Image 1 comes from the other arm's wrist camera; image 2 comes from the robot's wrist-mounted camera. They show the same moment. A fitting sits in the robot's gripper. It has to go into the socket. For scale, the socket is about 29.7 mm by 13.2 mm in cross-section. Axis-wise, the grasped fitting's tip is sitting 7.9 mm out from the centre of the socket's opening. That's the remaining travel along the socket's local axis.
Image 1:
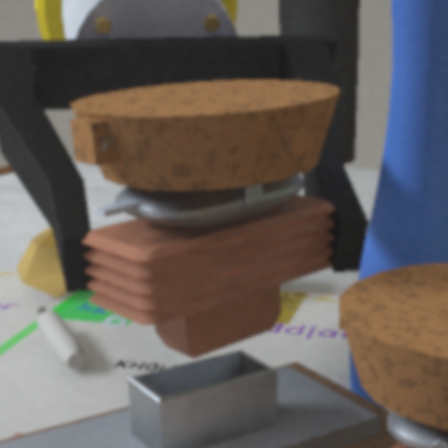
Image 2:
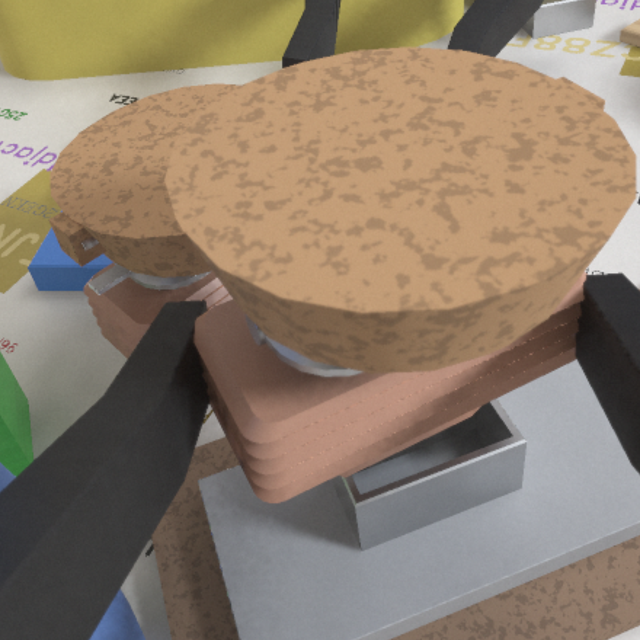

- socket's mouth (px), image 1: [203, 373]
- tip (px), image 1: [220, 337]
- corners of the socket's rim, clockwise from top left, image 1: [136, 377], [239, 352], [268, 368], [162, 396]
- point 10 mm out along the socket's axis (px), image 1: [202, 335]
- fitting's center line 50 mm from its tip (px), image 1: [207, 128]
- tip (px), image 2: [393, 422]
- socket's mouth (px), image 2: [421, 435]
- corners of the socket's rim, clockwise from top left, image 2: [333, 435], [477, 382], [513, 436], [360, 494]
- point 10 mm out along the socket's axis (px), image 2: [420, 401]
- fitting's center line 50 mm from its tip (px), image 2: [391, 192]
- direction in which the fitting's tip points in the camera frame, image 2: [0.09, 0.78, 0.62]
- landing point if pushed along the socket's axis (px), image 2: [395, 448]
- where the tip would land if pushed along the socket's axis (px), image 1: [221, 367]
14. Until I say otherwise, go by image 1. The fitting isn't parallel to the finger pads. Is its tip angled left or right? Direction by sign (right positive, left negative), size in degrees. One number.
2
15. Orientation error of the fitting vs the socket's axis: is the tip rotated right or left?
right
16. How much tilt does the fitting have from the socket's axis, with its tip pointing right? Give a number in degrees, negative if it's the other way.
2
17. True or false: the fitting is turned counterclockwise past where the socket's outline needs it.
True
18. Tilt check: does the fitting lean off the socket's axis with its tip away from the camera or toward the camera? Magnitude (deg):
away, 1°
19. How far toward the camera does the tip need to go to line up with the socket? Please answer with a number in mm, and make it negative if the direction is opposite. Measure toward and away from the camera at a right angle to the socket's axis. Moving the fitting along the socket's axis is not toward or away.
3.3
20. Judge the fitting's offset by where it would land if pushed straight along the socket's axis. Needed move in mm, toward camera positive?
3.3 mm
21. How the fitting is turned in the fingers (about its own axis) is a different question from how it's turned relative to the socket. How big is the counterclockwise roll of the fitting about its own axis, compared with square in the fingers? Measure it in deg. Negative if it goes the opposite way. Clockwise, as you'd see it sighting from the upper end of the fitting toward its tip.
28
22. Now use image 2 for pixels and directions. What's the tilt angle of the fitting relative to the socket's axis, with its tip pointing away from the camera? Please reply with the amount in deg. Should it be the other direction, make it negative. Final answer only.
-1
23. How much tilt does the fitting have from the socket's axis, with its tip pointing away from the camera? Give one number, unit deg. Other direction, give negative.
-1
